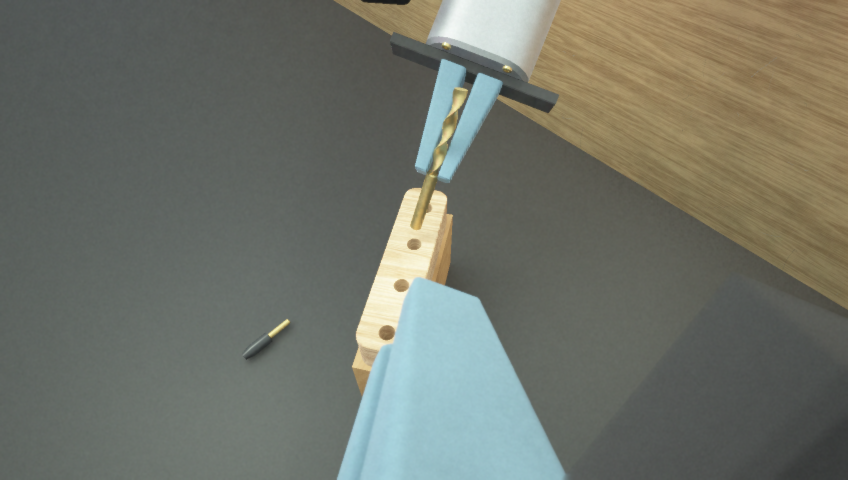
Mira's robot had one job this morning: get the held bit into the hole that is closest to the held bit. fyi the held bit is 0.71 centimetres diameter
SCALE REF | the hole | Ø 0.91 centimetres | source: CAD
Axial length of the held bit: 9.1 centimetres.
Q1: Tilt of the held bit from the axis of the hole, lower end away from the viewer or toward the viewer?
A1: Toward
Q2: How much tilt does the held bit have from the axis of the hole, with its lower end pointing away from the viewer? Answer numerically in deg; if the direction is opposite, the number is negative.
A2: -10
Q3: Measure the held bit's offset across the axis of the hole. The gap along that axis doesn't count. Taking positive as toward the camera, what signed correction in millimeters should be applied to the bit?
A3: +7 mm
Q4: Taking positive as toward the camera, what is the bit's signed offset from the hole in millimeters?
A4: -7 mm
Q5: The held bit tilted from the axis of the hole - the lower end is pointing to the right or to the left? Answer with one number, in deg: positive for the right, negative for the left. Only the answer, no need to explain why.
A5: -16
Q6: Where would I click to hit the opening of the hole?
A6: (414, 244)
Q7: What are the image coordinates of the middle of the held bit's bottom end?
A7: (415, 227)
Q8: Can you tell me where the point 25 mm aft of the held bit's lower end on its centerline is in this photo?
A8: (426, 195)
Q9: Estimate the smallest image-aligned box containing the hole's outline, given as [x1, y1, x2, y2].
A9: [406, 238, 421, 250]
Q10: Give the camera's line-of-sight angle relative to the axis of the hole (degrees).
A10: 37°
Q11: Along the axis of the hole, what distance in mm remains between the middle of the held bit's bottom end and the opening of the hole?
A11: 8 mm
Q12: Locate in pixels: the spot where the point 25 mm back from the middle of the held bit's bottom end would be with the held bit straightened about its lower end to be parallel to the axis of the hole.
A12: (414, 199)
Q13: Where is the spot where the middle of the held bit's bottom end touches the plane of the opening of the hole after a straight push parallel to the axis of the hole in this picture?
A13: (415, 235)
